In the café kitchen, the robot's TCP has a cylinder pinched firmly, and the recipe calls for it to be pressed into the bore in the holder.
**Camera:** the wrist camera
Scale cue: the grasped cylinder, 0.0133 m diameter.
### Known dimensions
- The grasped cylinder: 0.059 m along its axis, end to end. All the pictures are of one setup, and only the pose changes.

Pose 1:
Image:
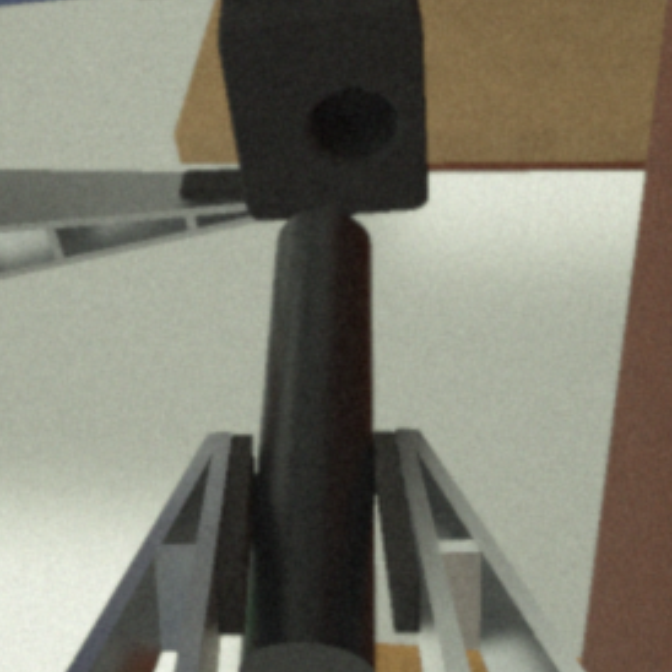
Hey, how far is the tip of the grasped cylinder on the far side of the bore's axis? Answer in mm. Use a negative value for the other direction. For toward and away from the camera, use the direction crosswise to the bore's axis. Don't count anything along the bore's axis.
-2
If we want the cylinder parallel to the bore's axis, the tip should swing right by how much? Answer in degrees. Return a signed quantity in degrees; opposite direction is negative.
-3
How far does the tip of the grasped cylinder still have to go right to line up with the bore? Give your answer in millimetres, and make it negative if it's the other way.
5
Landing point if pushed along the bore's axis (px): [320, 121]
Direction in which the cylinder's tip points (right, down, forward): [0.08, -0.63, 0.78]
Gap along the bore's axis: 28 mm

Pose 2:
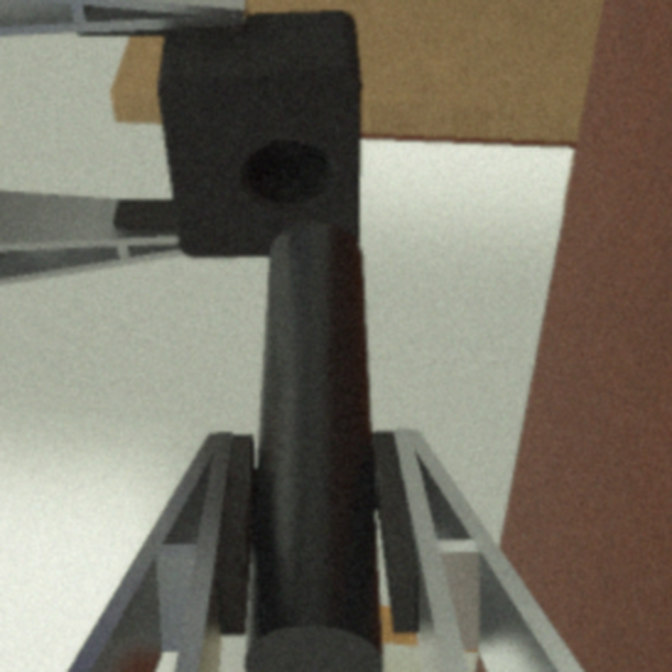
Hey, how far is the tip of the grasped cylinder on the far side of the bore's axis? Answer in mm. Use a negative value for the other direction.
-6
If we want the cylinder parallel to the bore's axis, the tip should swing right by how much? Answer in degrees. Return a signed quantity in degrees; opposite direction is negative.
-2
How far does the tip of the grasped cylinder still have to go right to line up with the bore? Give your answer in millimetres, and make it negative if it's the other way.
-4
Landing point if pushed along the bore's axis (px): [311, 145]
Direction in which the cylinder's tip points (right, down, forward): [0.05, -0.56, 0.83]
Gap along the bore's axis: 25 mm

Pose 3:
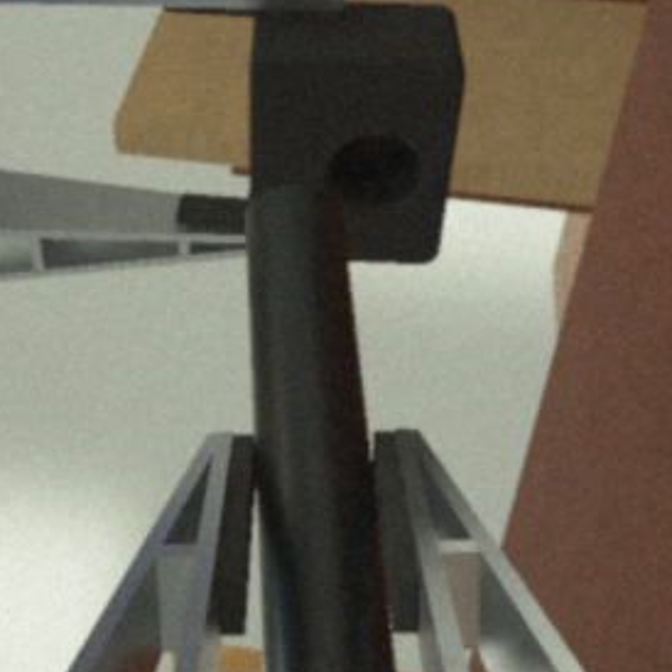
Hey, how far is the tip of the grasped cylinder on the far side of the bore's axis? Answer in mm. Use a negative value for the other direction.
-9
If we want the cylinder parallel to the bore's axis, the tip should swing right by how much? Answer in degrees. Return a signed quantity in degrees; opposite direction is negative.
5
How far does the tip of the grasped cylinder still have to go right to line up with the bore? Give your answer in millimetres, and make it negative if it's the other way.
12
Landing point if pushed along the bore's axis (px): [297, 129]
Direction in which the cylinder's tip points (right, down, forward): [-0.04, -0.75, 0.66]
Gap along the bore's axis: 19 mm

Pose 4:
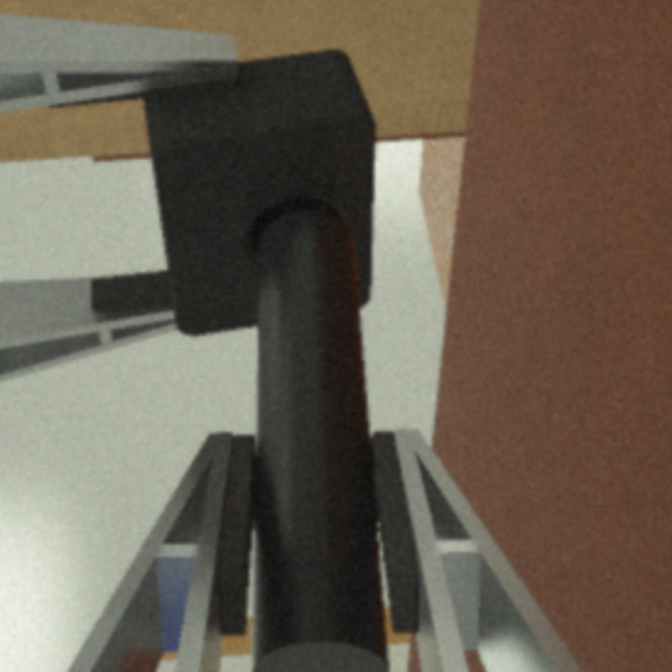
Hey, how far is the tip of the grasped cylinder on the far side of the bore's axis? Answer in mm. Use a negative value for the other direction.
-5
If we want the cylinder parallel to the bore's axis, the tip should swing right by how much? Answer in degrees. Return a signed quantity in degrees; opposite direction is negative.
-10
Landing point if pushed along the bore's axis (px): [297, 212]
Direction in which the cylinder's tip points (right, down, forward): [0.01, -0.62, 0.78]
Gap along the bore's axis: 7 mm

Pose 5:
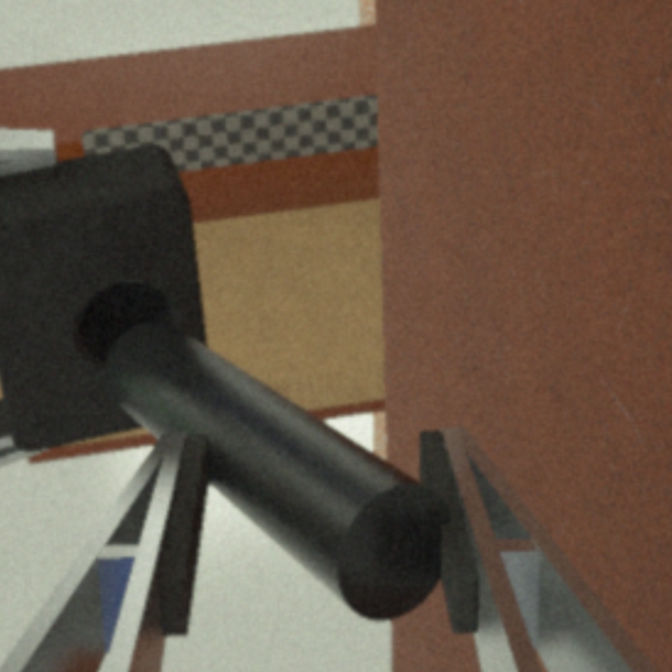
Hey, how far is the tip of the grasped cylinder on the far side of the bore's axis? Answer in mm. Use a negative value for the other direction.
3
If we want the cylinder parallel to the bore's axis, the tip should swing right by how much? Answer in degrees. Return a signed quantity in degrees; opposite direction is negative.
17
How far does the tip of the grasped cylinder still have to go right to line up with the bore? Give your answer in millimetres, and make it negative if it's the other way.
-2
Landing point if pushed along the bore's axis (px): [141, 337]
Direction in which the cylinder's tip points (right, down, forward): [-0.47, -0.12, 0.87]
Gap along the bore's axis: 8 mm

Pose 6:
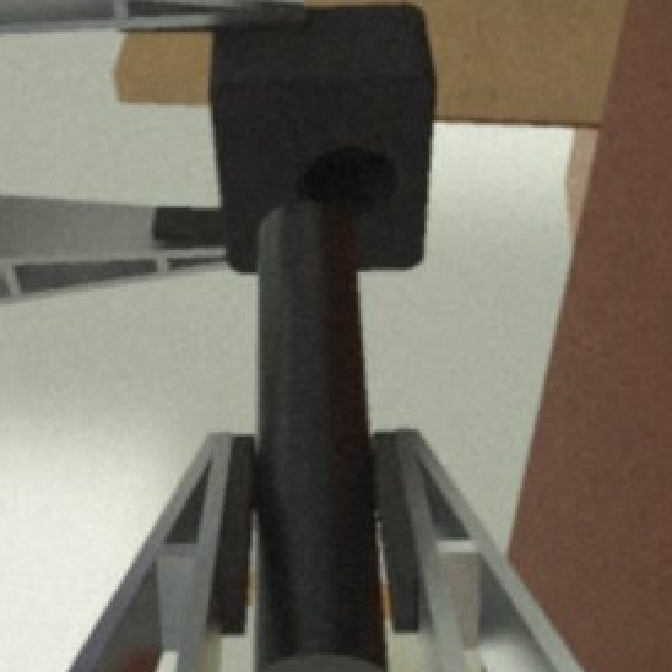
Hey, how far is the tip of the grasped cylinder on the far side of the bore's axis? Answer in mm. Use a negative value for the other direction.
-2
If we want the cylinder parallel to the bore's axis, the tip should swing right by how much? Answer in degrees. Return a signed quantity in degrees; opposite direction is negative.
0
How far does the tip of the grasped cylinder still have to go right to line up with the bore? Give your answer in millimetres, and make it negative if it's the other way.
7
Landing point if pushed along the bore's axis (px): [305, 178]
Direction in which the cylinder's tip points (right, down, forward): [0.01, -0.67, 0.74]
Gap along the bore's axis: 12 mm

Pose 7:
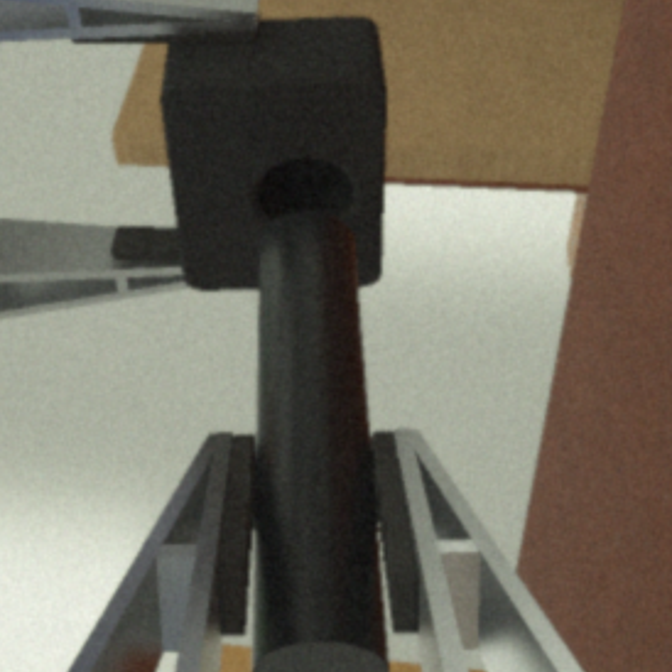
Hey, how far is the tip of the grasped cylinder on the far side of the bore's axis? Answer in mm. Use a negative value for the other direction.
0
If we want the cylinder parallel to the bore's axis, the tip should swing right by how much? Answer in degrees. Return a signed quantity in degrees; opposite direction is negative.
0
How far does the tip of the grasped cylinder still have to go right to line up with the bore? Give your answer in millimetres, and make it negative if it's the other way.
0
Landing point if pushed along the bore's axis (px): [305, 199]
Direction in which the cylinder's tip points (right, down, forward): [0.01, -0.62, 0.78]
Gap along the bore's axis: 10 mm

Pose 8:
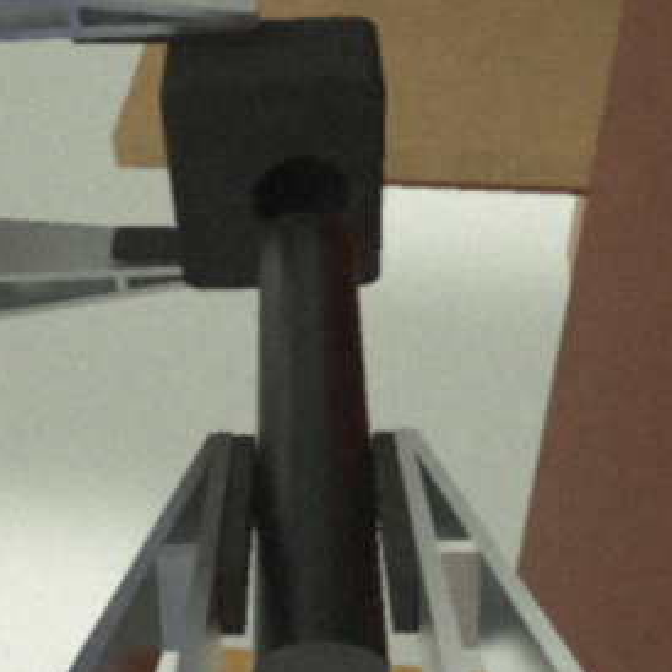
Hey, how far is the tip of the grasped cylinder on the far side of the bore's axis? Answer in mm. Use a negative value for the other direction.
0
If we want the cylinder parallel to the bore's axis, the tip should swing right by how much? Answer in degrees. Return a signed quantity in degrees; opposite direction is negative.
0
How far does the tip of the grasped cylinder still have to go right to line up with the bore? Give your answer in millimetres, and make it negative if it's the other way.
0
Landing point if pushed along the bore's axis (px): [305, 197]
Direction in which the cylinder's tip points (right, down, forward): [0.01, -0.62, 0.79]
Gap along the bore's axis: 10 mm
